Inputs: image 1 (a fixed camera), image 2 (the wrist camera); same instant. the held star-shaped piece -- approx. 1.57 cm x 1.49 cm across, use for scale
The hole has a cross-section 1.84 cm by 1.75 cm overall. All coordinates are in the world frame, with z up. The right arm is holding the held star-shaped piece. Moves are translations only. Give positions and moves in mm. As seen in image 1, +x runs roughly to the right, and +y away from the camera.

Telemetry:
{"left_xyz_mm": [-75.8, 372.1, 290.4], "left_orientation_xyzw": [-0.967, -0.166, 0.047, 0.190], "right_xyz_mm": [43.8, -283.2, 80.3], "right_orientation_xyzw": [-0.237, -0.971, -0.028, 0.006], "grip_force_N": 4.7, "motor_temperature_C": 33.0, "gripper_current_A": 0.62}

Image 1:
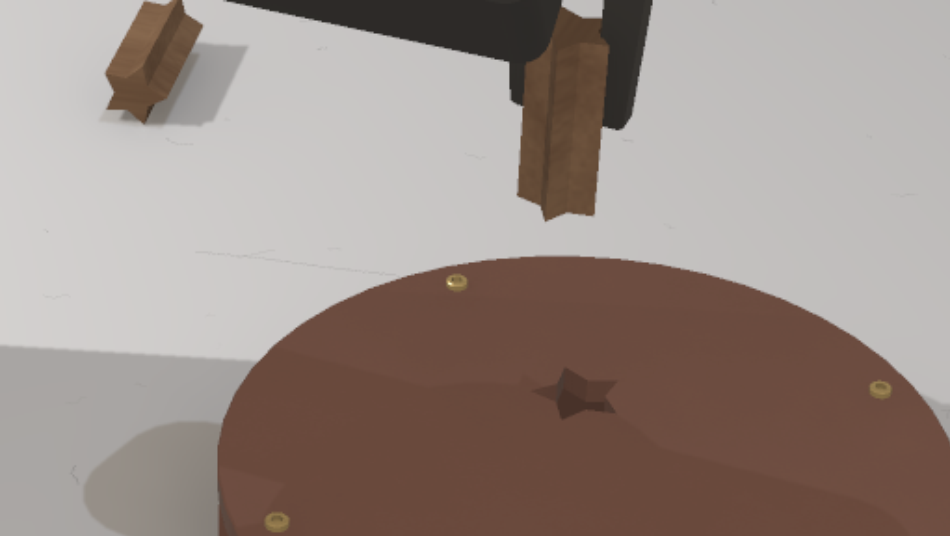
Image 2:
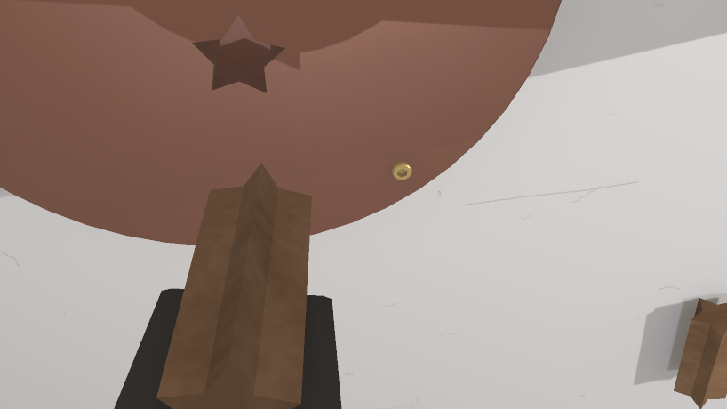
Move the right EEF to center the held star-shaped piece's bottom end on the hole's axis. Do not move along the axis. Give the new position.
[49.3, -288.5, 80.3]
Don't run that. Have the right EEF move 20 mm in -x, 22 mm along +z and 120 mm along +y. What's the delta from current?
[-20.0, 120.0, 22.0]
